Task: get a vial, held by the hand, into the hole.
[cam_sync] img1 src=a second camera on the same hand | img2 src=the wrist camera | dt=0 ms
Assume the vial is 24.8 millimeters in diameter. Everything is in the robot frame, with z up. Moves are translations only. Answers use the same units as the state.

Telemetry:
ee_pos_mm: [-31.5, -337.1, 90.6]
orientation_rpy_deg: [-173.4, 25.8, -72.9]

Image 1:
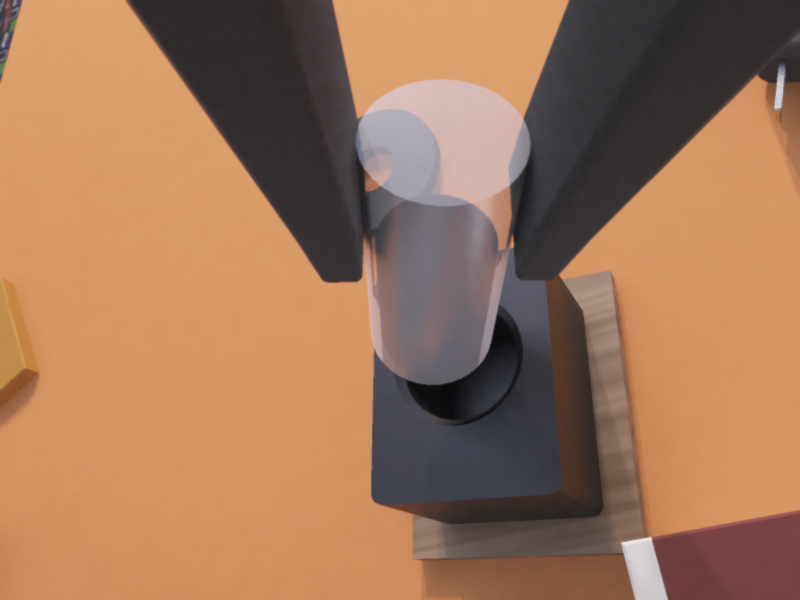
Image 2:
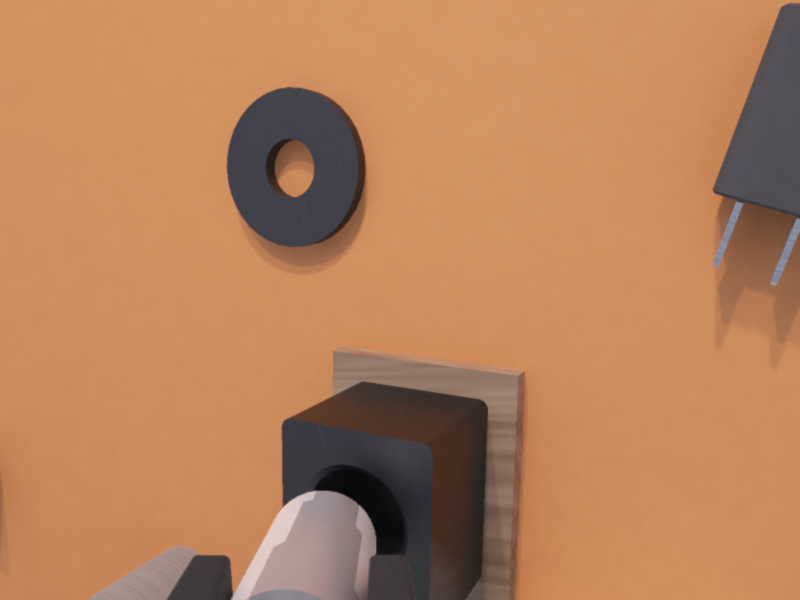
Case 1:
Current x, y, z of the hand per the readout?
[-31.5, -337.1, 90.6]
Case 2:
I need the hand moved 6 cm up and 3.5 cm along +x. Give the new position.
[3.5, -337.1, 150.6]
